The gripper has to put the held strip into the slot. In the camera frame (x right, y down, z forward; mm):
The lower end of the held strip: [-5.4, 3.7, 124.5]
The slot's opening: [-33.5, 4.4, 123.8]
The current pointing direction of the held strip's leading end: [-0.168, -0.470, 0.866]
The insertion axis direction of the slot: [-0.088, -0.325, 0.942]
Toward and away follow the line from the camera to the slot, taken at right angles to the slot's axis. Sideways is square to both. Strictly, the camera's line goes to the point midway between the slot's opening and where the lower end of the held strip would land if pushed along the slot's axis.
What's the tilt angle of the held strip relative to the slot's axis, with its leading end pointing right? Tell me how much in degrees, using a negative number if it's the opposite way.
-6

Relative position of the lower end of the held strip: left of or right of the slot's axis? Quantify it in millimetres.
right, 27.5 mm

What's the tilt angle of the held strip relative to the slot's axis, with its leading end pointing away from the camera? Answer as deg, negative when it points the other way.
-8

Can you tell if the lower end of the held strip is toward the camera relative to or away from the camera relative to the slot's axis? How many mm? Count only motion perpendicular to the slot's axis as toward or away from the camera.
toward, 6.0 mm
